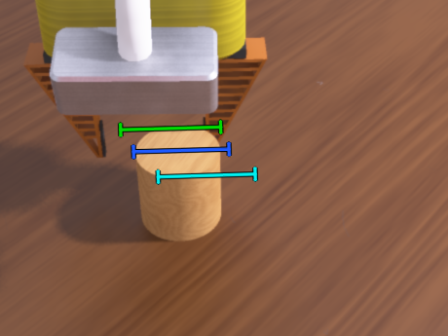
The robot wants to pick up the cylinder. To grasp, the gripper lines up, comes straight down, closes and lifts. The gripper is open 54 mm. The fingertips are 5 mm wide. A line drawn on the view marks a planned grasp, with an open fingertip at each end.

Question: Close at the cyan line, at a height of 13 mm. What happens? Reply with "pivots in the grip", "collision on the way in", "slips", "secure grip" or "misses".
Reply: collision on the way in
